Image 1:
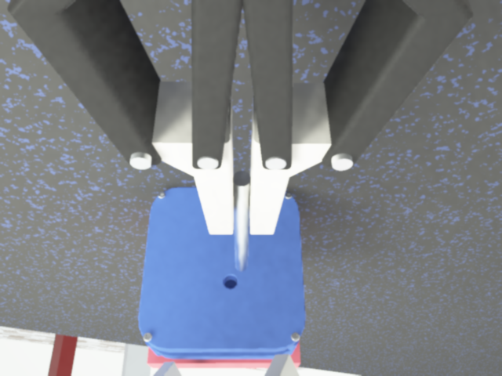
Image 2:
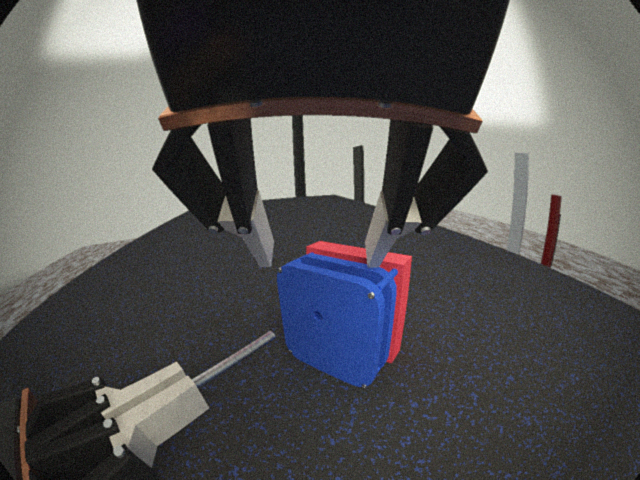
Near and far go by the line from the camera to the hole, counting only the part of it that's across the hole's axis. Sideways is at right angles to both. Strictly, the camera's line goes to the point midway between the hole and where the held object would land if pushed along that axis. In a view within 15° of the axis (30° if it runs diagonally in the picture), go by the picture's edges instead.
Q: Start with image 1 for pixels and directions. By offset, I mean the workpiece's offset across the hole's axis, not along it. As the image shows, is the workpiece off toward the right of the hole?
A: Yes
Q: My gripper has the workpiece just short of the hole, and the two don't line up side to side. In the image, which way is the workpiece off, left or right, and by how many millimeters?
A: Right, 5.2 mm
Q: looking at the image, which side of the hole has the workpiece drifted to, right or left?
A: right
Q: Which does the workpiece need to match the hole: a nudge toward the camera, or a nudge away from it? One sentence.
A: It needs a nudge away from the camera.
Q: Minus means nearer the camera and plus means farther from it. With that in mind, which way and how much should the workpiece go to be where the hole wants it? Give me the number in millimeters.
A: +4.8 mm
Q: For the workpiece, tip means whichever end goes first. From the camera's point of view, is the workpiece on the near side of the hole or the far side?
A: The near side.
